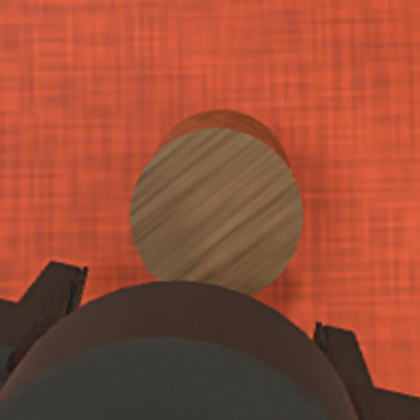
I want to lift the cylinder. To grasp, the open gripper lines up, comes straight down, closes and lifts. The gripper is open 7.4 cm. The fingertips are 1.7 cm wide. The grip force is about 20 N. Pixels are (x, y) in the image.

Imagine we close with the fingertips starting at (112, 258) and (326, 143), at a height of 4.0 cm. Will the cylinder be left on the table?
No
